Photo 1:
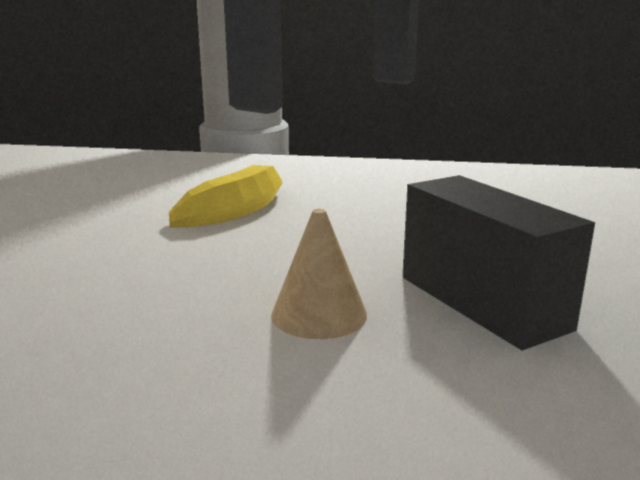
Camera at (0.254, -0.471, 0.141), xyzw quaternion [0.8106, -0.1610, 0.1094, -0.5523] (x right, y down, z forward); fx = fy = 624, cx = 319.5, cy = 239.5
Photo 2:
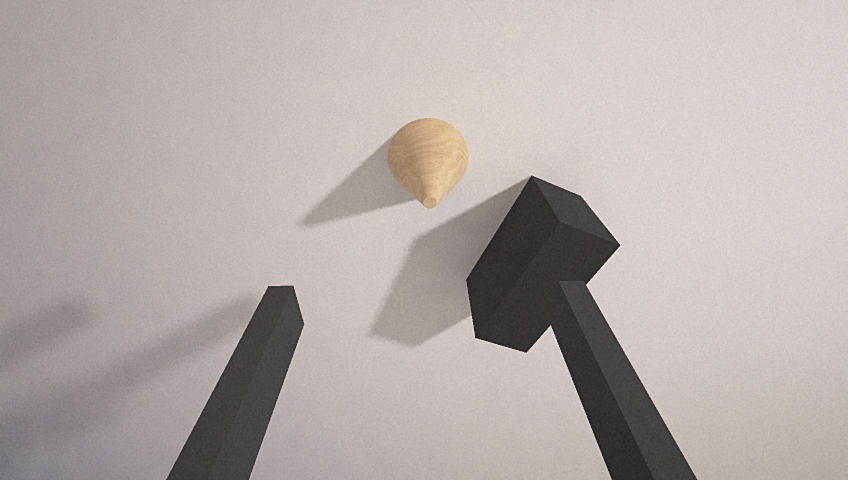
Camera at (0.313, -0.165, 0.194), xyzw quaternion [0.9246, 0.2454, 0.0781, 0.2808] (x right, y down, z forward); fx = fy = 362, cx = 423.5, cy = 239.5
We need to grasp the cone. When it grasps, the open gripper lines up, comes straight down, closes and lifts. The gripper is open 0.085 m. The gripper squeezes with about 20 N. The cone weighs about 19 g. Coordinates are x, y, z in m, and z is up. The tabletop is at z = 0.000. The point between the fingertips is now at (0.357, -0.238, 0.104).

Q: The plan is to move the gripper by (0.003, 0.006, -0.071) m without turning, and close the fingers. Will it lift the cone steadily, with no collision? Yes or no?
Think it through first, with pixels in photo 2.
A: Open fingertips: (349, 195) and (520, 192)
Their height above the table: 0.032 m
Way in: clear.
The fingers overlap it by 0.020 m from their tips.
Width at the pads: 0.019 m
Once gripped, the pads press on it about 20° from head-on.
Weight: about 19 g
Center of mass: (428, 169), 0.003 m horizontally from the middle of where it's gripped
The pads can hold that.
Answer: Yes

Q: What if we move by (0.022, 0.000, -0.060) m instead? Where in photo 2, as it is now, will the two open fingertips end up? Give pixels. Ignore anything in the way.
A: (377, 233) and (550, 230)

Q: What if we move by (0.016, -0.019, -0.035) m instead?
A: (342, 288) and (528, 285)

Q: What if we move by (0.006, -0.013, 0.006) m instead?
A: (300, 344) and (546, 340)

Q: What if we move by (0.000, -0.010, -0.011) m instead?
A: (299, 298) and (525, 295)

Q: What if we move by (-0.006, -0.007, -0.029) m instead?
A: (300, 256) and (507, 252)

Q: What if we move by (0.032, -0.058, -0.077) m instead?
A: (353, 292) and (491, 290)
